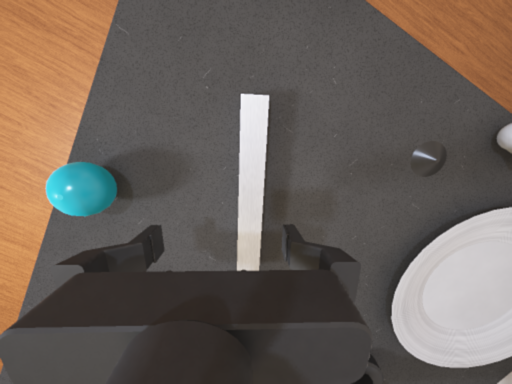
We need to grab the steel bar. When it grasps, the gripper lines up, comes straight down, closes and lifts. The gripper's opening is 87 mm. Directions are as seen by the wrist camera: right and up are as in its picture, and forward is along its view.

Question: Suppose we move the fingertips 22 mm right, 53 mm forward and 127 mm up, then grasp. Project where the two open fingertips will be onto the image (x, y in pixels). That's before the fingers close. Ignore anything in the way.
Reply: (209, 97) and (297, 98)

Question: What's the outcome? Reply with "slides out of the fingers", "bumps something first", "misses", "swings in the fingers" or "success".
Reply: swings in the fingers

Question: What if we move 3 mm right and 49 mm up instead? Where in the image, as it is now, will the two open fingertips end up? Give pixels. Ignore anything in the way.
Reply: (167, 171) and (286, 171)

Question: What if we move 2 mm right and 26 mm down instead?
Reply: (166, 273) and (285, 272)
